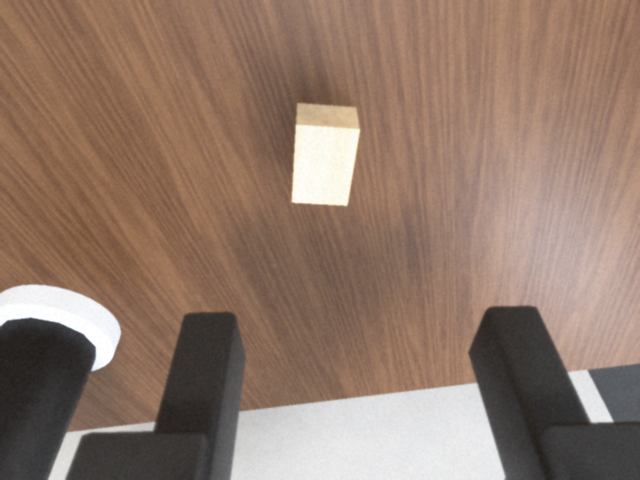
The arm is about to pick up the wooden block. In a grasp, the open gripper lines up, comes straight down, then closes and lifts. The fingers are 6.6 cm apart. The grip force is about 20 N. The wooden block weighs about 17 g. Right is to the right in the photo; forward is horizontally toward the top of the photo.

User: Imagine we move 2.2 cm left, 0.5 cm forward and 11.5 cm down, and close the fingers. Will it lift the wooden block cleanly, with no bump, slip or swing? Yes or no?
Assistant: Yes
